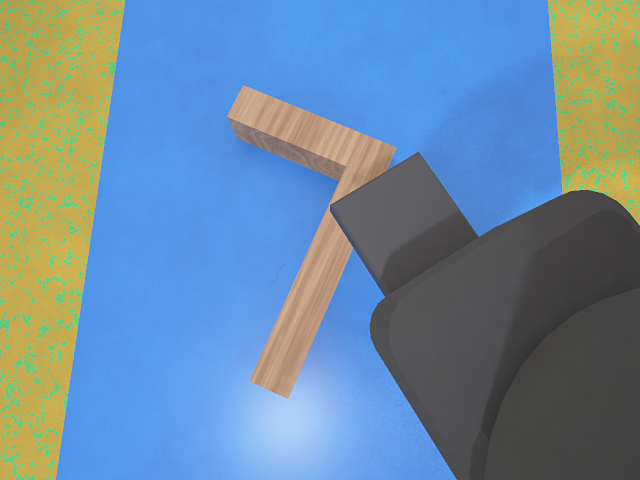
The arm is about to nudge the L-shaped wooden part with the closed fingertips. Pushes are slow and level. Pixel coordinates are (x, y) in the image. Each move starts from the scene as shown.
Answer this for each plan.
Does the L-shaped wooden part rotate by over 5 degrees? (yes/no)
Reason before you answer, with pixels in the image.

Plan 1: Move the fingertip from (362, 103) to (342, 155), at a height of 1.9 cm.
Center of mass: (315, 217)
Looking along the push, its line passes 0.2 cm left of the center of mass.
That leaves almost no lever to turn it.
Answer: no

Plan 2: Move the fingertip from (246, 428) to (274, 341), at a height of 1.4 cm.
Center of mass: (315, 217)
Looking along the push, its line passes 0.1 cm left of the center of mass.
That leaves almost no lever to turn it.
Answer: no
